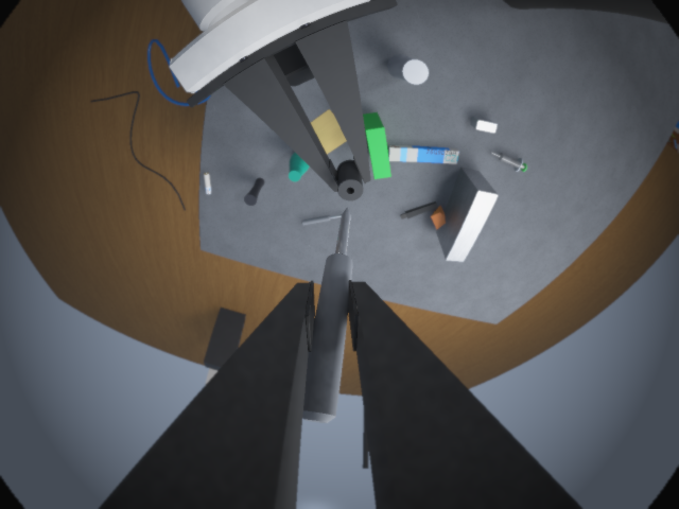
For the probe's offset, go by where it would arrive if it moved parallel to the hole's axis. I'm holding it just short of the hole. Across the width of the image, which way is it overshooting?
To the left.
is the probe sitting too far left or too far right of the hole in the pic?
too far left
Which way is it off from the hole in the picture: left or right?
Left
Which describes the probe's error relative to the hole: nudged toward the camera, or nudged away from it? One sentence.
It's nudged toward the camera.
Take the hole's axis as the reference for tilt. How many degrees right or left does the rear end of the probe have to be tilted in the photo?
5° right.
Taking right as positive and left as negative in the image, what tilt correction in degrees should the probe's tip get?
-5°
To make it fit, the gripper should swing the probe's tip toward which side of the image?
Left
